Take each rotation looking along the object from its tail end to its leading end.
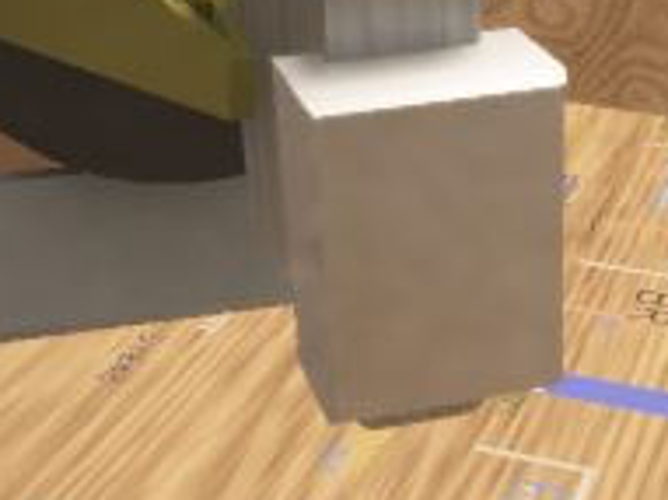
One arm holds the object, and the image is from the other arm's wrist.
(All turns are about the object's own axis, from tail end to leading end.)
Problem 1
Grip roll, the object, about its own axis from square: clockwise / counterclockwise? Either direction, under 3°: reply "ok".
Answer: Clockwise

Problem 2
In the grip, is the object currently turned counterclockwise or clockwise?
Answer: Clockwise

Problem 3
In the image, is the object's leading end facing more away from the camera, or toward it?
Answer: Toward
